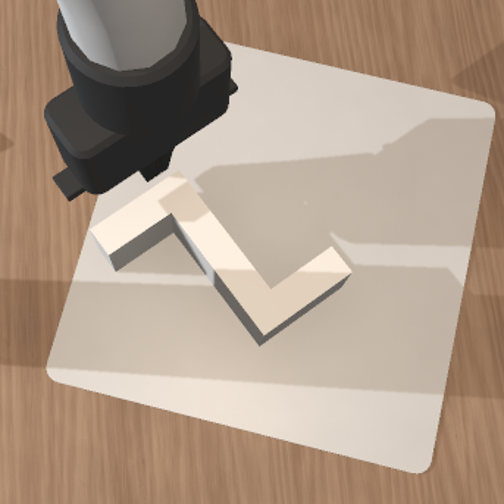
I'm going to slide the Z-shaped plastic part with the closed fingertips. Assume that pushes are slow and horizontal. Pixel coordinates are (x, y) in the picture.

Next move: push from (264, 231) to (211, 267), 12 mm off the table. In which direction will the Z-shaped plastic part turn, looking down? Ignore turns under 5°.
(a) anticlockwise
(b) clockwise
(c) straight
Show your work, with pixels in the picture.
In the picture, it goes mostly left.
The center of mass is at (219, 259).
The push's line passes through the center of mass.
Pushing left, through the center of mass, slides it with almost no turn.
Answer: c
